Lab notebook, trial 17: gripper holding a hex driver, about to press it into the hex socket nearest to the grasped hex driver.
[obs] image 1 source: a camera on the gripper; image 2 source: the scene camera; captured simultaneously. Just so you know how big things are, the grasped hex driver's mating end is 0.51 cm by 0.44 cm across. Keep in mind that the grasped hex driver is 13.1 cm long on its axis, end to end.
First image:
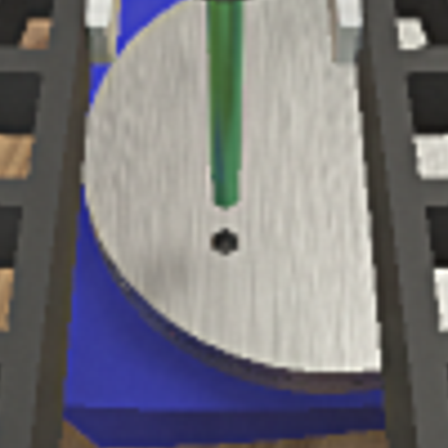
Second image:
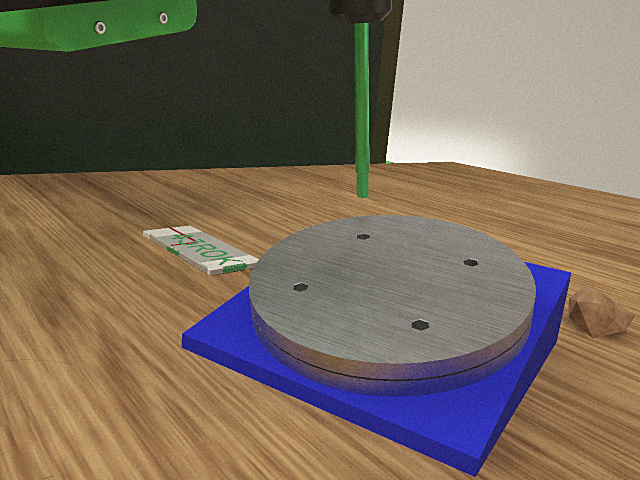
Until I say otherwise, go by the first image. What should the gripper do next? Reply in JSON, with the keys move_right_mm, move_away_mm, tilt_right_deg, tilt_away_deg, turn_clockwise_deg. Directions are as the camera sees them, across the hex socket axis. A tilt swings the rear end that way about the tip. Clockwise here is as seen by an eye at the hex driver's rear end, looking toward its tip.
{"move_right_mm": 0.0, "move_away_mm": 0.0, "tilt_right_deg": 0, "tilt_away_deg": 0, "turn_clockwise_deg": 0}
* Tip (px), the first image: [225, 197]
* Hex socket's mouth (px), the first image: [225, 241]
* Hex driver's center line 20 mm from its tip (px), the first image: [225, 135]
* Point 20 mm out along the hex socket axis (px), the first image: [225, 188]
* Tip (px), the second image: [362, 196]
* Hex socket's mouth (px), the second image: [363, 236]
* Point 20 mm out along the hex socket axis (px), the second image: [362, 188]
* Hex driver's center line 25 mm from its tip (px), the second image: [361, 131]
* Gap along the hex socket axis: 16.8 mm
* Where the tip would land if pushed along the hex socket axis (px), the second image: [363, 236]
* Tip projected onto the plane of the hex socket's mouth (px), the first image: [225, 241]
